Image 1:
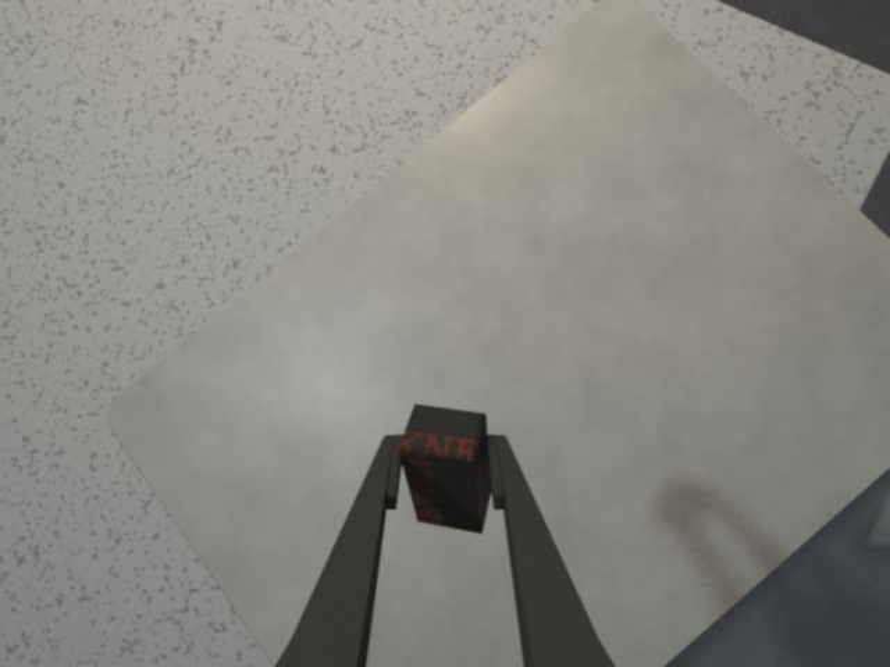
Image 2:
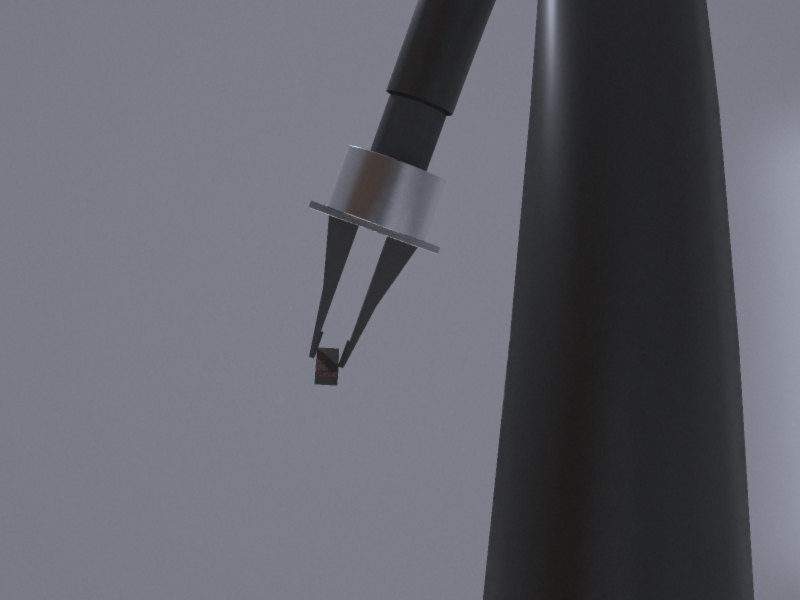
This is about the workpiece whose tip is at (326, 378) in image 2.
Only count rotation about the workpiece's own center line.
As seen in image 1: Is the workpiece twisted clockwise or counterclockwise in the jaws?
clockwise
